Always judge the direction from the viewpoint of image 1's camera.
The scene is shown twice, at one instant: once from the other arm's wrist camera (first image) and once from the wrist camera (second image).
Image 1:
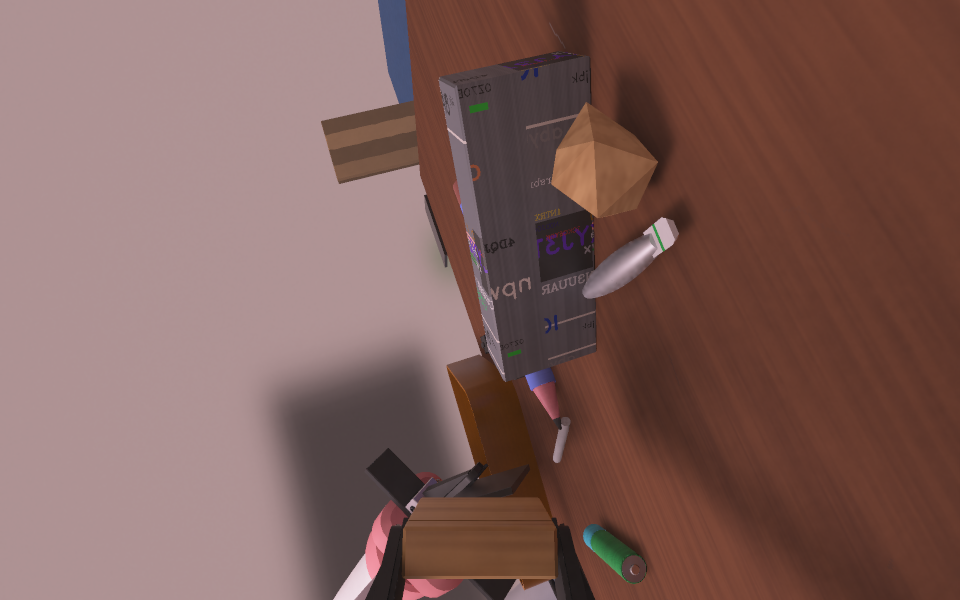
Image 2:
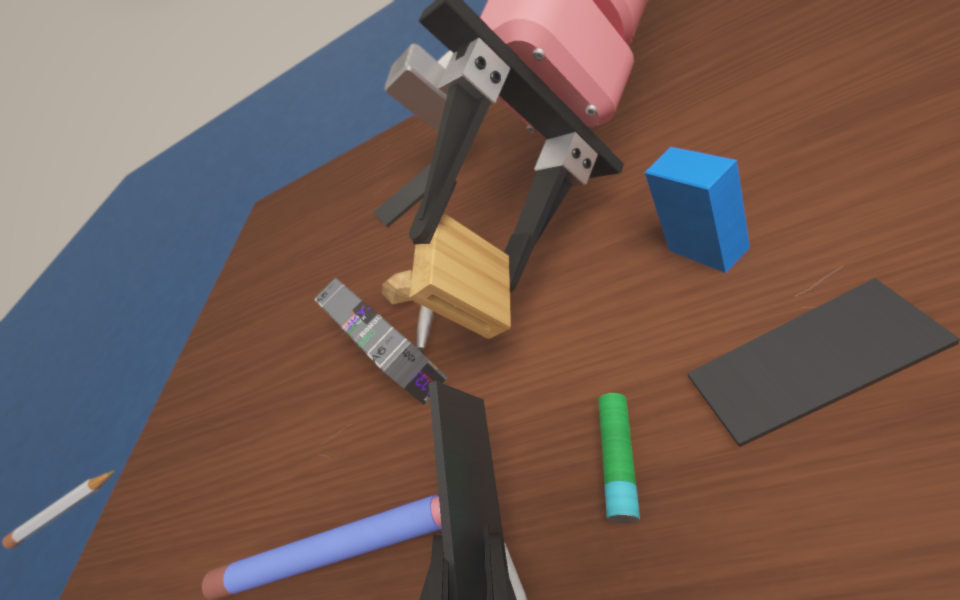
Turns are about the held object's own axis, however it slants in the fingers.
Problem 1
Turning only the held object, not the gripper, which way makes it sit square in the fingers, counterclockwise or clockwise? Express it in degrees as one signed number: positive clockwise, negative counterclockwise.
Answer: -30
